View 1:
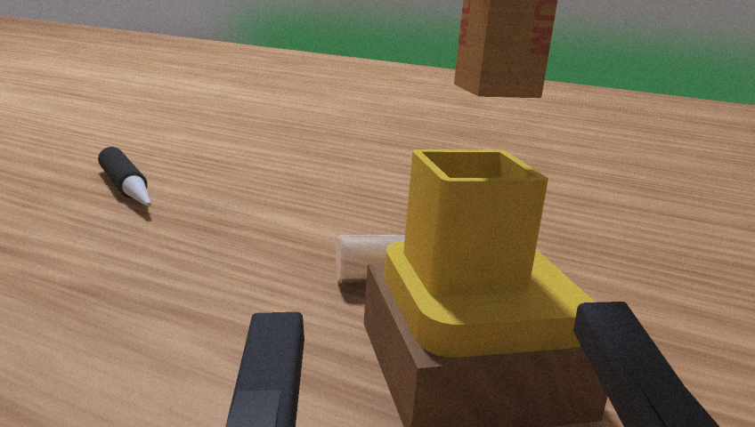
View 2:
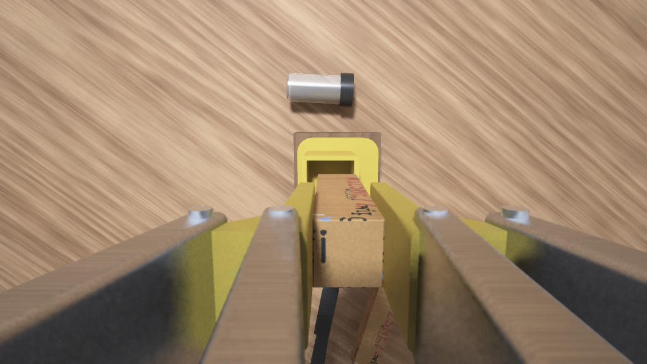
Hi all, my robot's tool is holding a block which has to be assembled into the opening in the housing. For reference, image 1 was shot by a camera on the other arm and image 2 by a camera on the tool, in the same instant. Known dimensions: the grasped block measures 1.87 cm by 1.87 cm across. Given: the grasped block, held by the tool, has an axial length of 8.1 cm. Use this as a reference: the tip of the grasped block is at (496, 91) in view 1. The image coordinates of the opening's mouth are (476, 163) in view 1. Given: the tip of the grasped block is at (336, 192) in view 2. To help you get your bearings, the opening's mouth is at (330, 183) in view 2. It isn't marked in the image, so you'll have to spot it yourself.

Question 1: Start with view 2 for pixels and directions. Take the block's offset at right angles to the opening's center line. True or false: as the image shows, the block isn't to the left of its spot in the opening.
True
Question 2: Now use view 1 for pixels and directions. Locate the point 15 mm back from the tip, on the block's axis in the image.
(503, 37)
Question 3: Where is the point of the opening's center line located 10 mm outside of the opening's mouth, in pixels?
(481, 131)
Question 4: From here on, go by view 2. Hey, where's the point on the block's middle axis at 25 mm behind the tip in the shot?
(338, 204)
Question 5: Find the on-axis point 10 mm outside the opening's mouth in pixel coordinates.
(330, 187)
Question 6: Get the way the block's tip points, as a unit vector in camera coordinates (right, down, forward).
[0.00, -0.15, 0.99]
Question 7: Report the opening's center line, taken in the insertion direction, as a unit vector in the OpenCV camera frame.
[0.00, -0.15, 0.99]
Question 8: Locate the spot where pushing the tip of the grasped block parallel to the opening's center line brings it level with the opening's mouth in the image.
(335, 184)
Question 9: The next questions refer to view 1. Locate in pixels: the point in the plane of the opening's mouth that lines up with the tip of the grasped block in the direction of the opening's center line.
(486, 164)
